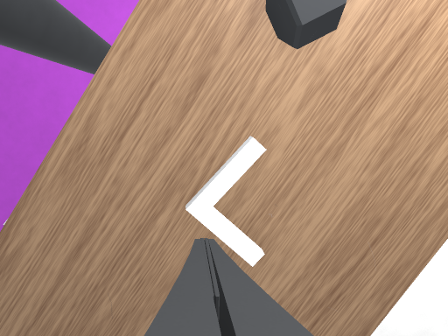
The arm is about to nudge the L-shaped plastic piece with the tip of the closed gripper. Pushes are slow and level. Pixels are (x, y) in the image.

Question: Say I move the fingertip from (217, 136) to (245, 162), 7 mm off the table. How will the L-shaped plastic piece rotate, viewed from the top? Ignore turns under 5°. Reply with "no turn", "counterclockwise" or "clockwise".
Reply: clockwise
